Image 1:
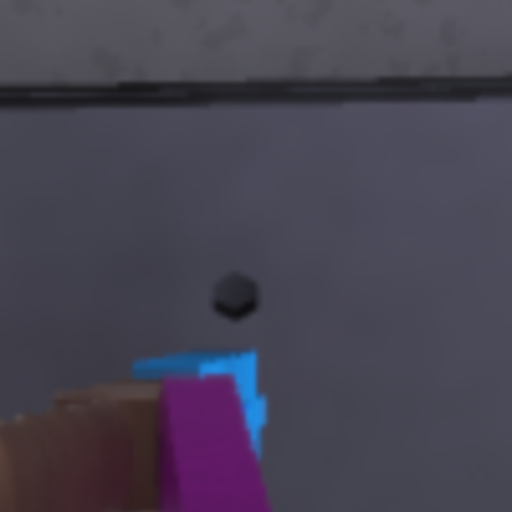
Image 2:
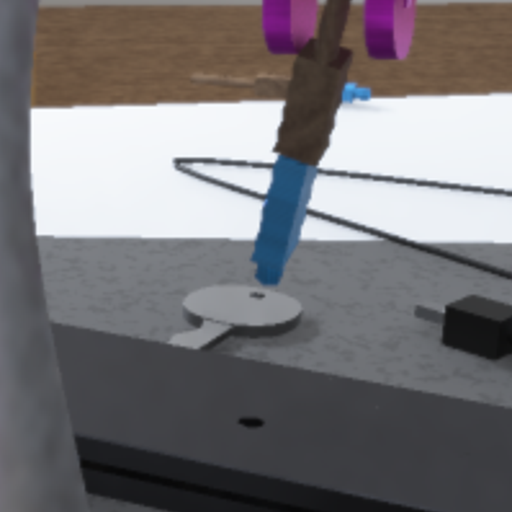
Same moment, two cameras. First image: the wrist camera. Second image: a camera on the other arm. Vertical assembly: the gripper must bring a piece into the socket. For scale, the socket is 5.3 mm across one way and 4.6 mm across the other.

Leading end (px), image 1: (238, 410)
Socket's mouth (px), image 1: (235, 297)
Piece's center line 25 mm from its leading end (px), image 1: (173, 433)
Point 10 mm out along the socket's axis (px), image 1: (237, 326)
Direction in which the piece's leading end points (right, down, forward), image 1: [0.26, -0.09, 0.96]
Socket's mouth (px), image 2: (251, 422)
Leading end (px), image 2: (268, 278)
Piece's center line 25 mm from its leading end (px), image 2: (298, 160)
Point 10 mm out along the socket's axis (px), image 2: (255, 370)
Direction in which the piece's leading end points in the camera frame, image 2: [-0.15, 0.80, 0.58]
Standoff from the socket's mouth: 26.4 mm
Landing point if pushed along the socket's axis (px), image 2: (257, 416)
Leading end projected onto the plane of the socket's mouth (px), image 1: (233, 325)
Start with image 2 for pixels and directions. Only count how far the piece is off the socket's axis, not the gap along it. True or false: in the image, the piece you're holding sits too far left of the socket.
False
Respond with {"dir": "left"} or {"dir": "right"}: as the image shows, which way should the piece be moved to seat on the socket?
{"dir": "left"}
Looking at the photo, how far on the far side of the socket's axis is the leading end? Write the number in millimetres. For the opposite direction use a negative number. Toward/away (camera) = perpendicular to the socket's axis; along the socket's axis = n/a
+2.7
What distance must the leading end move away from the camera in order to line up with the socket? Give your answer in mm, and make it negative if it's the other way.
-2.7
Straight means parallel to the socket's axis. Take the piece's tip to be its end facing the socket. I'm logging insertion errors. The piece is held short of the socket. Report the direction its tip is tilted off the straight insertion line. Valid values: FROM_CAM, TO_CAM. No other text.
FROM_CAM
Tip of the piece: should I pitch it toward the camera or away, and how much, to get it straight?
Toward, 18°
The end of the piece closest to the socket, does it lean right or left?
It leans left.
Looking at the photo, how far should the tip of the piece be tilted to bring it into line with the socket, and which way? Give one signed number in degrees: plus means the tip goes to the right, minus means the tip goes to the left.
8°
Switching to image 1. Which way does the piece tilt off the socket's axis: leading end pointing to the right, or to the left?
Right
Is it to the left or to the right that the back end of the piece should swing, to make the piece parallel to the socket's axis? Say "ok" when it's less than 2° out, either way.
Right
